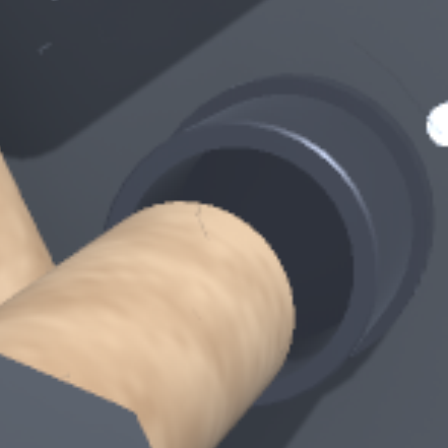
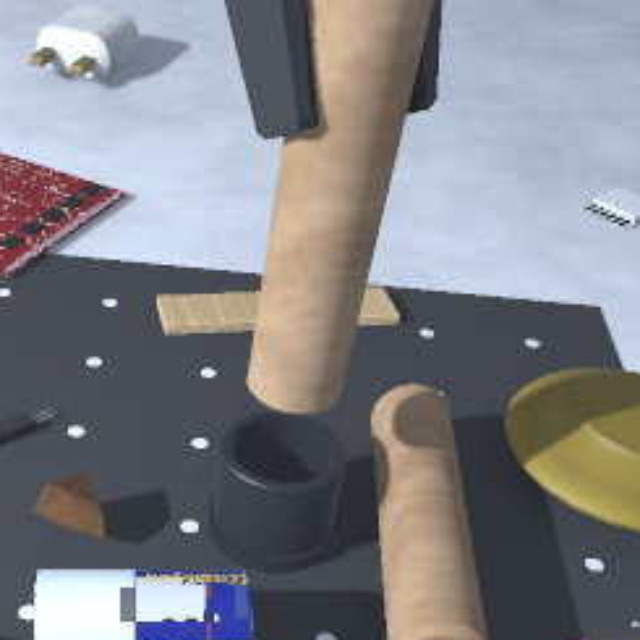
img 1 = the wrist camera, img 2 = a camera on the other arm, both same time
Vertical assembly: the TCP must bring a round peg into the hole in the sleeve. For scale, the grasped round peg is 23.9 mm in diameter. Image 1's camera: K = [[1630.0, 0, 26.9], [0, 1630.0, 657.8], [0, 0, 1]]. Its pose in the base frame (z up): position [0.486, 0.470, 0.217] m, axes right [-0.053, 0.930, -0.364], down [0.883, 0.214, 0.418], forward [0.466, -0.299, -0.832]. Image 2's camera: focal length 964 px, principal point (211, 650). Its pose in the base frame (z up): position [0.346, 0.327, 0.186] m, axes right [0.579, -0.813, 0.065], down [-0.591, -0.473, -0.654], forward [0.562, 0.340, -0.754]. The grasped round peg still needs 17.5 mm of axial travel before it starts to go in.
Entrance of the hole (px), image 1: (234, 270)
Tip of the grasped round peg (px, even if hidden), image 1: (191, 307)
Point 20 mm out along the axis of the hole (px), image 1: (187, 311)
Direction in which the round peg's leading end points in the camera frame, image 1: [0.39, -0.45, 0.81]
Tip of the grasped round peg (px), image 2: (292, 392)
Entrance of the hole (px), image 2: (283, 448)
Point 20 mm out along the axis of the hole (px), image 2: (292, 384)
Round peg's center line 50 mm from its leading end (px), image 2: (331, 192)
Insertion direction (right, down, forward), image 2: [-0.07, 0.65, 0.75]
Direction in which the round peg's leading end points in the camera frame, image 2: [-0.11, 0.67, 0.74]
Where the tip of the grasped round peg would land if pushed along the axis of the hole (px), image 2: (284, 448)
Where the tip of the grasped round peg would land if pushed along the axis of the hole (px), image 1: (233, 272)
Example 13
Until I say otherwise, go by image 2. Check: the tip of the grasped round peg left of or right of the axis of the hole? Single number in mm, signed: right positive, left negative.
0.3
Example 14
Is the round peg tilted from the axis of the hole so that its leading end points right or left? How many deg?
Left, 2.1 degrees
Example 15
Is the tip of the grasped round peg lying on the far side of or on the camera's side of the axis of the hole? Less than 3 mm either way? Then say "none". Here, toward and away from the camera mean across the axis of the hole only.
none
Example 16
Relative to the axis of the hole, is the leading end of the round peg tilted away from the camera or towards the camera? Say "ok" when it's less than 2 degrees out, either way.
ok
